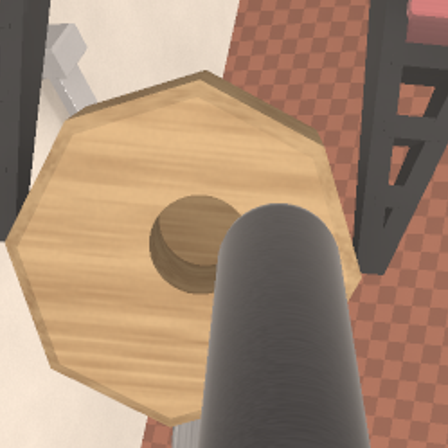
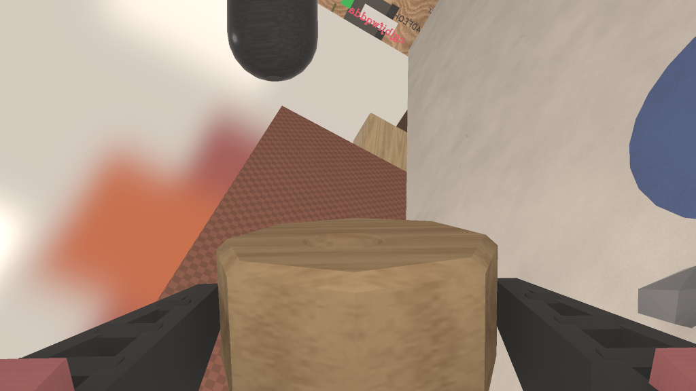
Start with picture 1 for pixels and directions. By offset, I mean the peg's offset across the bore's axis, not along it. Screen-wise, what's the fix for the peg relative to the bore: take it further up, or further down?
Take it further down on the screen.

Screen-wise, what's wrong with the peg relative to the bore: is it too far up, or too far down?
It's too far up on the screen.

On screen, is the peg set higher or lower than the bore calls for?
higher

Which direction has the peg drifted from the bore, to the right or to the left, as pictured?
It has drifted to the right.

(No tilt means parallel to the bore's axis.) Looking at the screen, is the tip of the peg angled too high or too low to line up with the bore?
Too high
